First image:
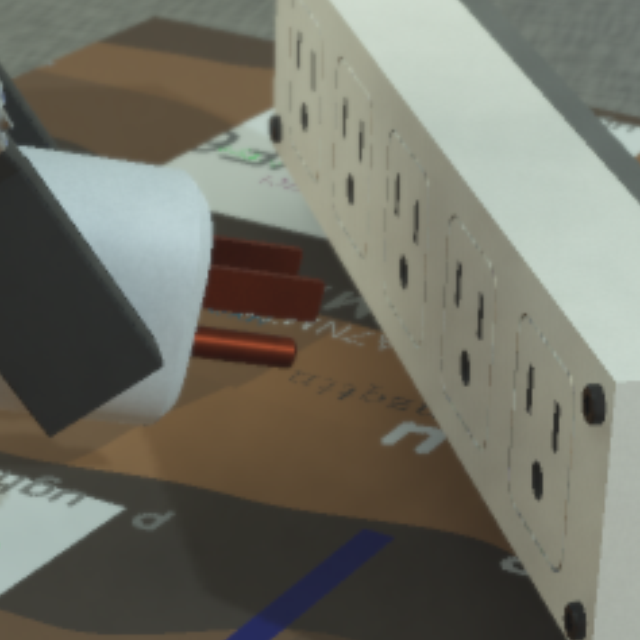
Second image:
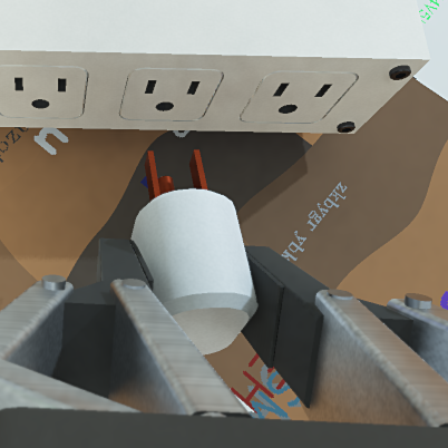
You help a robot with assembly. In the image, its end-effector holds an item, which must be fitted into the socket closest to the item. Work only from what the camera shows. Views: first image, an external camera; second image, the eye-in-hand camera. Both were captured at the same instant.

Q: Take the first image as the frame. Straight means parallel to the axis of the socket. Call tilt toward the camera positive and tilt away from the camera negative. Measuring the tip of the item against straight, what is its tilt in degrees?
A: -7°

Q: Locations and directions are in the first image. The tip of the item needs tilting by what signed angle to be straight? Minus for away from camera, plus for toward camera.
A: +7°

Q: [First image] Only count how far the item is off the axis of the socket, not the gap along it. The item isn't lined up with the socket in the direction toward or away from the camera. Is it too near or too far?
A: Too far

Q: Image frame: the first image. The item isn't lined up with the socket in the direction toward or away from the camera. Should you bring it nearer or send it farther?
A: Nearer

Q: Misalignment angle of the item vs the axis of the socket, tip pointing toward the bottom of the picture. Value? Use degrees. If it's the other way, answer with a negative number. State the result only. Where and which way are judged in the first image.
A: 10

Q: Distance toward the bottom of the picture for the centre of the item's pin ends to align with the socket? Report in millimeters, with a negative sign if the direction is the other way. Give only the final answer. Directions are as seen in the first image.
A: 3.5

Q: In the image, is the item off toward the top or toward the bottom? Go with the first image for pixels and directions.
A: Top
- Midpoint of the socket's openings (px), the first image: (467, 332)
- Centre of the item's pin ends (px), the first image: (301, 317)
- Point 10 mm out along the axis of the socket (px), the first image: (402, 335)
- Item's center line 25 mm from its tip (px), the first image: (138, 295)
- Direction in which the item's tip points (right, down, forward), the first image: [0.92, 0.08, 0.38]
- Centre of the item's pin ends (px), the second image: (168, 167)
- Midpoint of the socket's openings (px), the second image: (168, 96)
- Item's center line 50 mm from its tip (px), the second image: (197, 334)
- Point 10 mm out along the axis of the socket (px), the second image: (170, 125)
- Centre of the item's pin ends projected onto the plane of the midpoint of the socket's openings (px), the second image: (163, 91)
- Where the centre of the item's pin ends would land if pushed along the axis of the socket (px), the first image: (464, 308)

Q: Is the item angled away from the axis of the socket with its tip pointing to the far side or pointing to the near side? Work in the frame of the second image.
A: Far side

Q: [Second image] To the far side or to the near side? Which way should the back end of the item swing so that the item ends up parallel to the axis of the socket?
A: Far side

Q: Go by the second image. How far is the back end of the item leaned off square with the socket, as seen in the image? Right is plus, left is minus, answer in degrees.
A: 5°
